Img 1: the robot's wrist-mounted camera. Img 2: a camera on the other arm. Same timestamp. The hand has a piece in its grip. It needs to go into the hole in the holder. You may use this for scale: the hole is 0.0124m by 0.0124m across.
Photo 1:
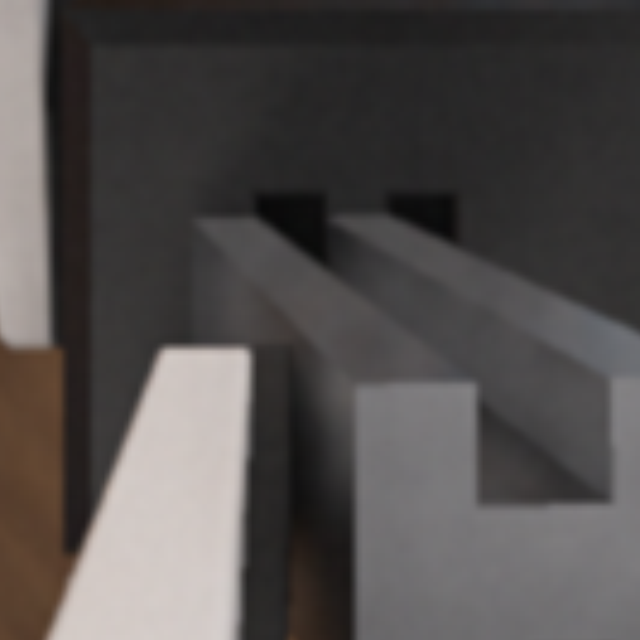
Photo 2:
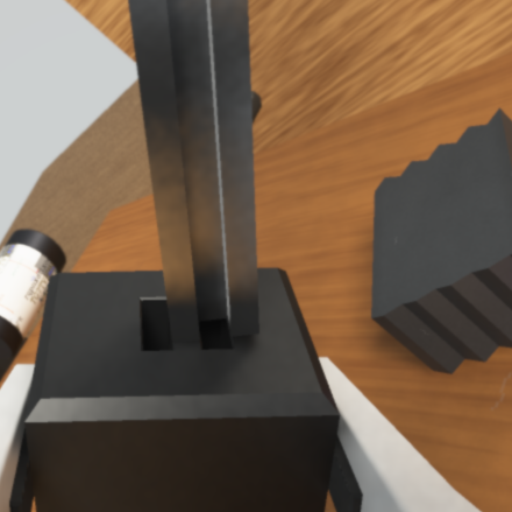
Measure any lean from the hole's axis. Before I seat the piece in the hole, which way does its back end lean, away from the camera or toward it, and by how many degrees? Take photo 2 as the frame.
Toward the camera, by 6 degrees.
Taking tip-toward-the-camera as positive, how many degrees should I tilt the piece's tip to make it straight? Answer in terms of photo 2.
6 degrees
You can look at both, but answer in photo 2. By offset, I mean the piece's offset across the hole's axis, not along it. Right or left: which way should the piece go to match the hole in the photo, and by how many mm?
Left, 4 mm
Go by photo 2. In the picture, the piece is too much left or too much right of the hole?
Too much right
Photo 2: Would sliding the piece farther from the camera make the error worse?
Yes
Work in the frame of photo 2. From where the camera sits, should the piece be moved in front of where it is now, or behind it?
in front
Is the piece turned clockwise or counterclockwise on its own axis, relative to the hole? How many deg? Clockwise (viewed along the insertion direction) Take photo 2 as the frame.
0 degrees
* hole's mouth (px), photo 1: [354, 298]
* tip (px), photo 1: [291, 318]
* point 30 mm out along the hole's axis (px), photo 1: [359, 406]
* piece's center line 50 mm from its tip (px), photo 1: [396, 424]
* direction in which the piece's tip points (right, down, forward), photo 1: [-0.13, 0.10, 0.99]
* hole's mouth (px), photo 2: [184, 321]
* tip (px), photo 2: [211, 309]
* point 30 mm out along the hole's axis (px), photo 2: [188, 127]
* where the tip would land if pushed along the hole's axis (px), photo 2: [210, 317]
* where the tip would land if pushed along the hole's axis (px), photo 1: [291, 314]
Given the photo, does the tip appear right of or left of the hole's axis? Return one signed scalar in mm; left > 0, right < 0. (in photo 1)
4
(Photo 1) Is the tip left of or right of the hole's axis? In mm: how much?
left, 4 mm
